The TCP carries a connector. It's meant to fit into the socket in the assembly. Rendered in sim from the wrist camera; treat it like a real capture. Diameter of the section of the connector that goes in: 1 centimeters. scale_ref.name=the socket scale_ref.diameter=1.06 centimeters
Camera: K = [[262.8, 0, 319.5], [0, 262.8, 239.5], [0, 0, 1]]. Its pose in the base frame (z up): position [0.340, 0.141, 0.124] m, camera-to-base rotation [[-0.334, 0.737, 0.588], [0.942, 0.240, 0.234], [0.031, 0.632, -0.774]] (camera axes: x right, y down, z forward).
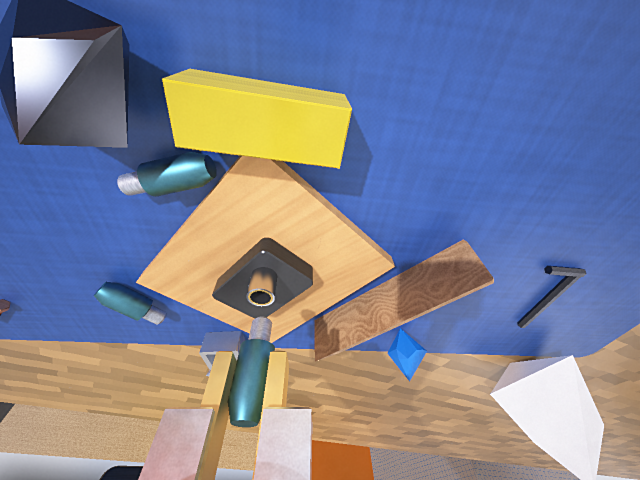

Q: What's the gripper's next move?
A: Tilt the connector's back end 3° towards the camera, pivoting on its tip. Move the connector 0.0030 m left and 0.0063 m towards the camera. Then guide it straight in.
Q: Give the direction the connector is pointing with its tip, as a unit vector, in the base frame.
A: [-0.06, 0.01, -1.00]
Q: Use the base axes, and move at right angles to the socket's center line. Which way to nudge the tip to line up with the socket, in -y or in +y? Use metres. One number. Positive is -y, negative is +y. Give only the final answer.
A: 0.0036
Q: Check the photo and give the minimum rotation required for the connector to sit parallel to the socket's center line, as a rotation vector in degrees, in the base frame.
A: [-1, -3, 0]
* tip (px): (262, 320)
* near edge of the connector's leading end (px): (263, 316)
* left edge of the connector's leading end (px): (255, 319)
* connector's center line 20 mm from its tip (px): (255, 360)
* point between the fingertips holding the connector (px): (254, 357)
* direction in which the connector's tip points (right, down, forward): [0.00, -0.67, 0.74]
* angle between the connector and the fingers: 0°
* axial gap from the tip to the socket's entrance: 0.0088 m
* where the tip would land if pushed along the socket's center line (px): (265, 305)
